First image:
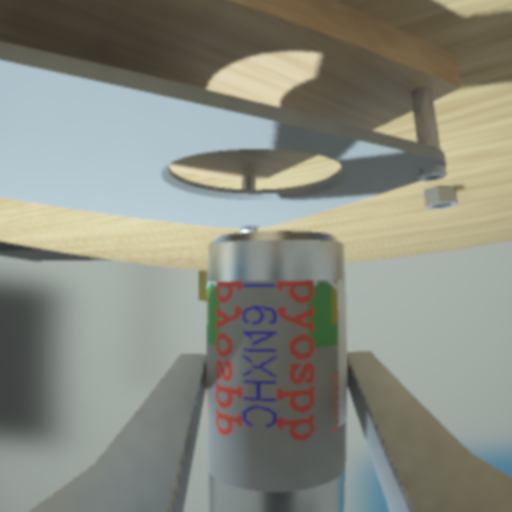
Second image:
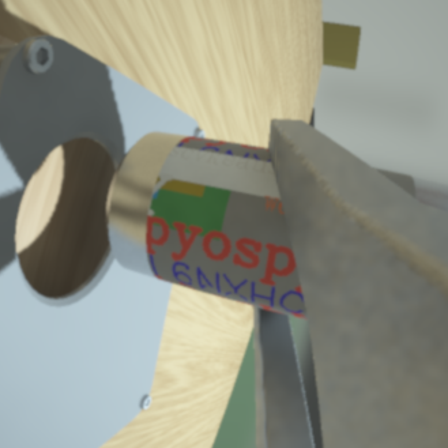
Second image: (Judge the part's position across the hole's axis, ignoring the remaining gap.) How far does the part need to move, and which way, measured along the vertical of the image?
8.0 mm toward the bottom
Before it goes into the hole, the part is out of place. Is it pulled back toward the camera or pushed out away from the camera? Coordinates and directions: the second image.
Pushed out
